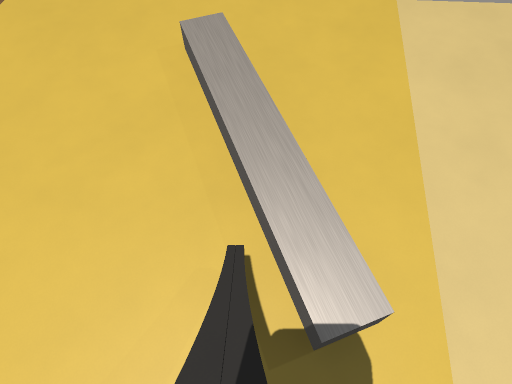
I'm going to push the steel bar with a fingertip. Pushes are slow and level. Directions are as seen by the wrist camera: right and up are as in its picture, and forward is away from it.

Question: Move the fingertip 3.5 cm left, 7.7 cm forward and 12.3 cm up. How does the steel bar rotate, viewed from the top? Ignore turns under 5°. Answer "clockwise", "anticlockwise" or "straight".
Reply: straight
